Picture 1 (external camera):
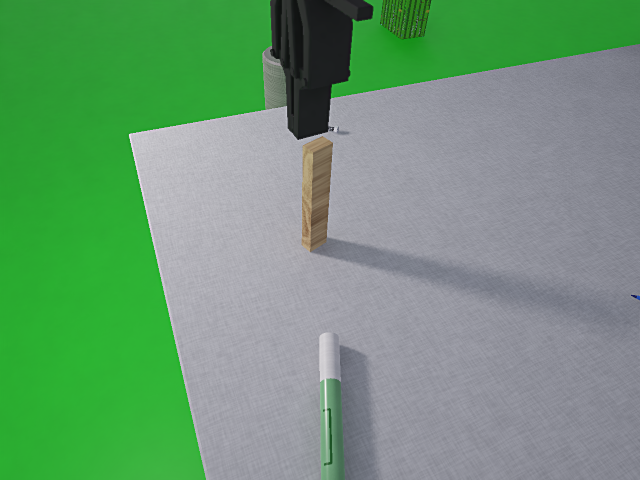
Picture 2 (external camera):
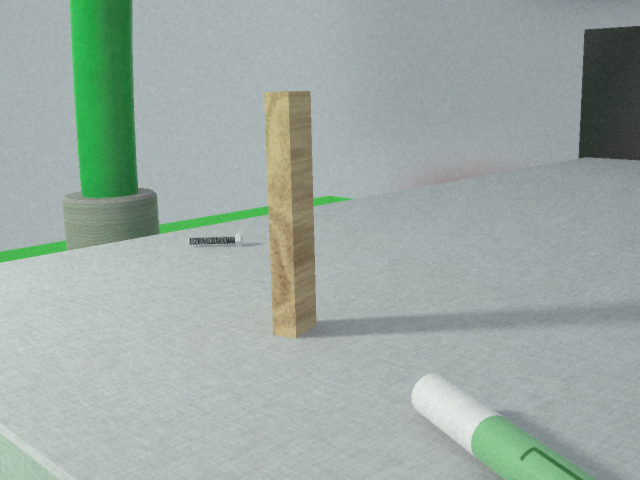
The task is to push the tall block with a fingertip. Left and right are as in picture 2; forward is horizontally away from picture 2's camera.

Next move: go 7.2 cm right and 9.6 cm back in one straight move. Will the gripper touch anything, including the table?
No.
